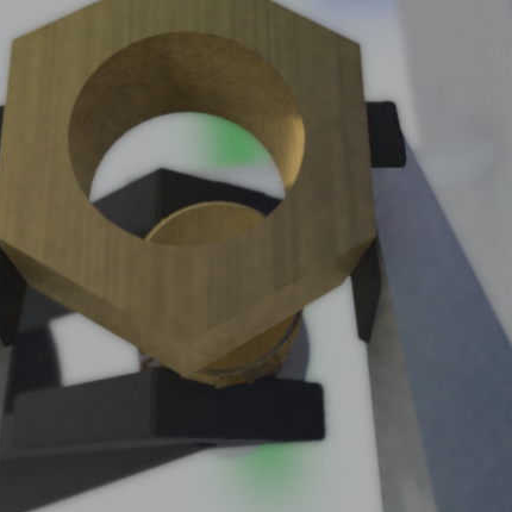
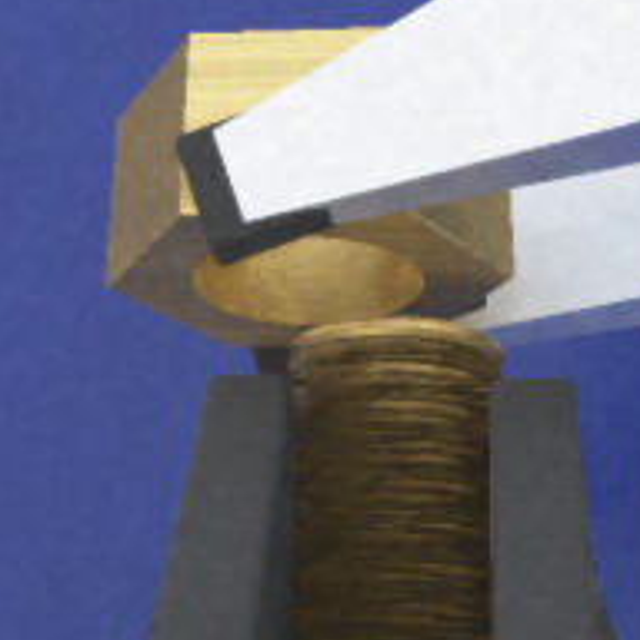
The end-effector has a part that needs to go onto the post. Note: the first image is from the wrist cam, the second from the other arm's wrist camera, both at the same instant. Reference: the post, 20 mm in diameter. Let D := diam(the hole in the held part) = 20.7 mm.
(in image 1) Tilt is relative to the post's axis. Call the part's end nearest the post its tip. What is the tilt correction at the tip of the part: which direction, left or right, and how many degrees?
Right, 3°
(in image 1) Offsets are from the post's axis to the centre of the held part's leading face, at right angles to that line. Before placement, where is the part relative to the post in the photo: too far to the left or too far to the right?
It's too far to the left.
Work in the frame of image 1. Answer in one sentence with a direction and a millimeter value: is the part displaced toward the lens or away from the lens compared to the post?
It is displaced 8.3 mm away from the lens.
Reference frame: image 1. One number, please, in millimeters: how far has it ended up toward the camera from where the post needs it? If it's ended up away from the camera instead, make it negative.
-8.3 mm
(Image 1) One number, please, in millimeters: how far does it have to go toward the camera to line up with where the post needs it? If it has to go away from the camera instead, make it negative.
+8.3 mm
